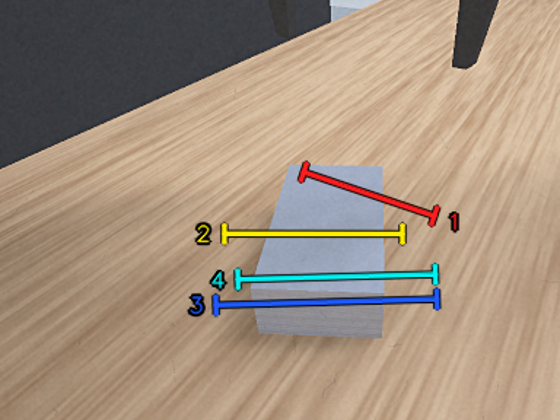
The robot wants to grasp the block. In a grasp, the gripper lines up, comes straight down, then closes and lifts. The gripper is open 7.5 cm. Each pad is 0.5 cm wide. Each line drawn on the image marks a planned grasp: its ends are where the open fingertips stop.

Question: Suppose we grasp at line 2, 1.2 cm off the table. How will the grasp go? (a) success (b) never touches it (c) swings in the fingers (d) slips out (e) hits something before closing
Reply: a
